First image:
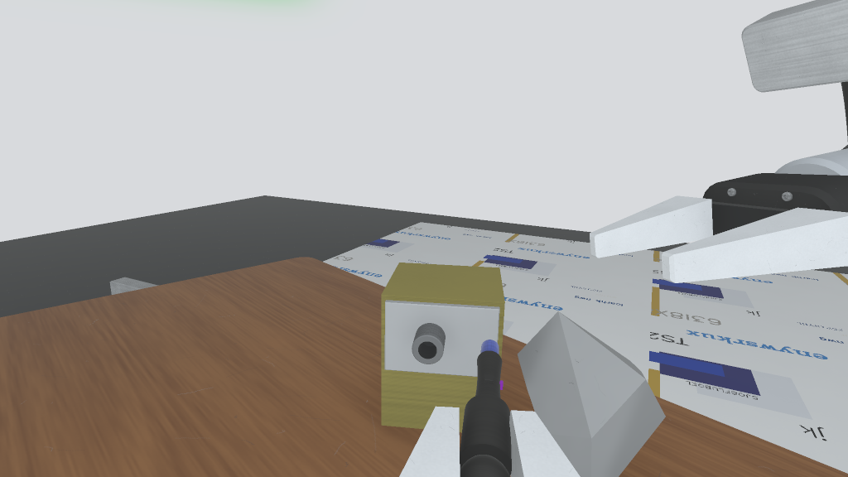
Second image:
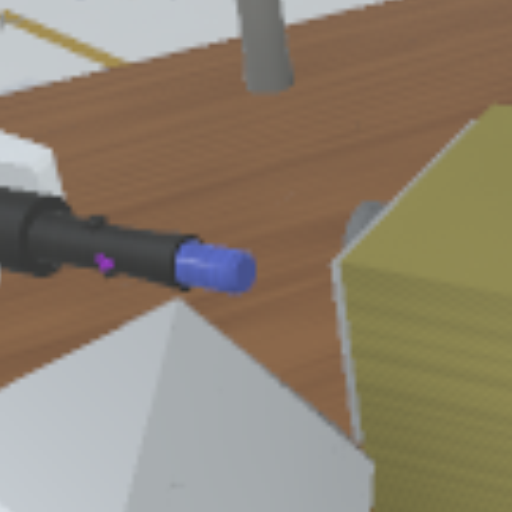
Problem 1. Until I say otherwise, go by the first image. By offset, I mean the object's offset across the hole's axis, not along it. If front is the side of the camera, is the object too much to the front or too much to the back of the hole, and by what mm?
Too much to the front, 7.5 mm.
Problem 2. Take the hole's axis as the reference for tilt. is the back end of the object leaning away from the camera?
yes
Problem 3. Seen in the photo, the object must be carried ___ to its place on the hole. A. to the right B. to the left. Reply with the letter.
B
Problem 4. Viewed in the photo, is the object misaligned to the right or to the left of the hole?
Right
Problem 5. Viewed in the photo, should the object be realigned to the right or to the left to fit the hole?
Left
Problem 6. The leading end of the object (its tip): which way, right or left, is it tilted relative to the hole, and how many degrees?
Right, 2.5°
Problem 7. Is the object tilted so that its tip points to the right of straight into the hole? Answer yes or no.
yes
